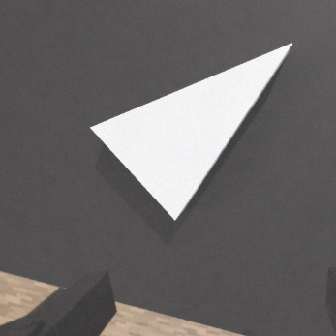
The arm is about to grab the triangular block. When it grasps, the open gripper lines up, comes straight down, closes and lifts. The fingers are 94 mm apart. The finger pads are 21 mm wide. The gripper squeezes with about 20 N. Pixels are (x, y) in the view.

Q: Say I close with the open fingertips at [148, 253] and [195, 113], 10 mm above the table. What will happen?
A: A finger hits the triangular block on the way in.
